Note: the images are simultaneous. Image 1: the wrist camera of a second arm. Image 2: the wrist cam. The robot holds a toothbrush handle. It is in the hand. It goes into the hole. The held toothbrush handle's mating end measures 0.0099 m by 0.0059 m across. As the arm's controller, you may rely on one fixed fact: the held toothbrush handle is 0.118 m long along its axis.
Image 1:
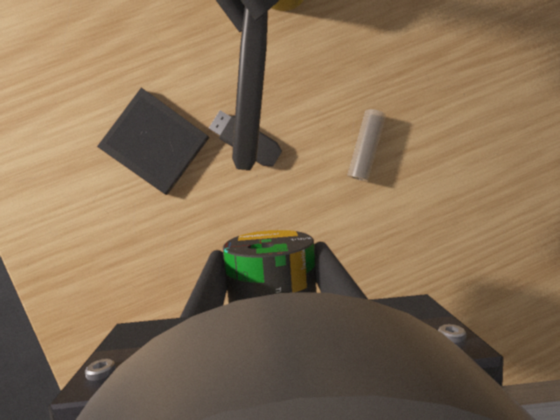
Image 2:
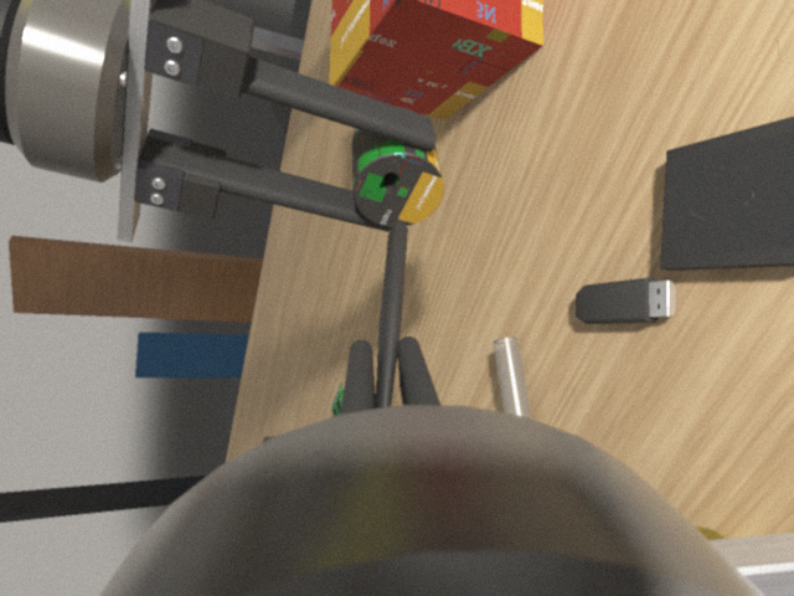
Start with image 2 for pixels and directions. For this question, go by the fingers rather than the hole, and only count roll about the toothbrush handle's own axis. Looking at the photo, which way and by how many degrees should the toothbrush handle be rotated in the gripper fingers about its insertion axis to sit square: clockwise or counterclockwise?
counterclockwise, 25.2°
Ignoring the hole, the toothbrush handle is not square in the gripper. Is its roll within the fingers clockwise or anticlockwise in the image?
Clockwise
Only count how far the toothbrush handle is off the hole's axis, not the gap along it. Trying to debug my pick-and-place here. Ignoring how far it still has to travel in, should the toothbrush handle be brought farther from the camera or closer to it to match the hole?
Farther
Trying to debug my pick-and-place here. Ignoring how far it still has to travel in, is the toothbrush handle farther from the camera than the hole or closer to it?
Closer
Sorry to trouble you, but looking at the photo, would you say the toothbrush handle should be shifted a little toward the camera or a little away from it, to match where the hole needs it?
away
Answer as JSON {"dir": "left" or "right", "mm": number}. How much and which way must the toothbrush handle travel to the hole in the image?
{"dir": "left", "mm": 2}
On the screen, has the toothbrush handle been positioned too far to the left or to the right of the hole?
It has been positioned too far to the right.
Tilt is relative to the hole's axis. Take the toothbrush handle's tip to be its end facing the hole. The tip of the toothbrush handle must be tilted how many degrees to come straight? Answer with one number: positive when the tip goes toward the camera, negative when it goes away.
-6.5°
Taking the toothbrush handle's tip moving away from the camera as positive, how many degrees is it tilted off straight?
-6.5°
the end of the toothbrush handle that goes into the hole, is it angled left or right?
right
